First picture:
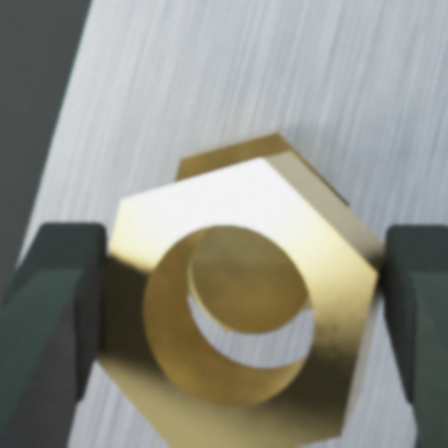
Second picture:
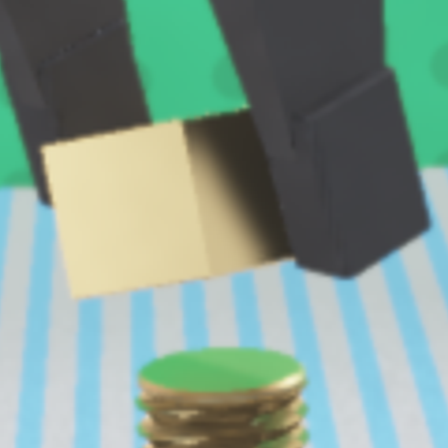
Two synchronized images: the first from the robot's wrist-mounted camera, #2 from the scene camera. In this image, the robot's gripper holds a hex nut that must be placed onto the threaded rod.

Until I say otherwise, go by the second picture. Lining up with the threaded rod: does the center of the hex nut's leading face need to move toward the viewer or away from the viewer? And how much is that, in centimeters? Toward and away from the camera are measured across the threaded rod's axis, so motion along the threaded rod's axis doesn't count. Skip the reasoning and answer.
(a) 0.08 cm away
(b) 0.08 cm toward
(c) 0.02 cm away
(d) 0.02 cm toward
a

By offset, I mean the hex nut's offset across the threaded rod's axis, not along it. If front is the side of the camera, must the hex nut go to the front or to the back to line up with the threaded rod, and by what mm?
To the back, 0.8 mm.

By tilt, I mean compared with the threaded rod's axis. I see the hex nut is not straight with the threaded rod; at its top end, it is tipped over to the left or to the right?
It is tipped to the left.

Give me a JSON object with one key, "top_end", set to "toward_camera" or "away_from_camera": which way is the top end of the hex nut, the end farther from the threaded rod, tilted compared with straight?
{"top_end": "away_from_camera"}

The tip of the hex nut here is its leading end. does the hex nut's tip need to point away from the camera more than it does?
yes
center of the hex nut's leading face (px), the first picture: (260, 286)
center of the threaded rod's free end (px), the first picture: (252, 268)
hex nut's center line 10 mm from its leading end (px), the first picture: (241, 301)
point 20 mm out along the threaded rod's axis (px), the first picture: (253, 299)
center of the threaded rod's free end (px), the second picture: (220, 368)
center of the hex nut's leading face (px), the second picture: (221, 268)
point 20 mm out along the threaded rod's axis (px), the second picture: (213, 195)
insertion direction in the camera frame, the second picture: [0.05, 0.95, 0.30]
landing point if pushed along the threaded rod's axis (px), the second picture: (225, 370)
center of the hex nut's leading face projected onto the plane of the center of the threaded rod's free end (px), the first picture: (259, 269)
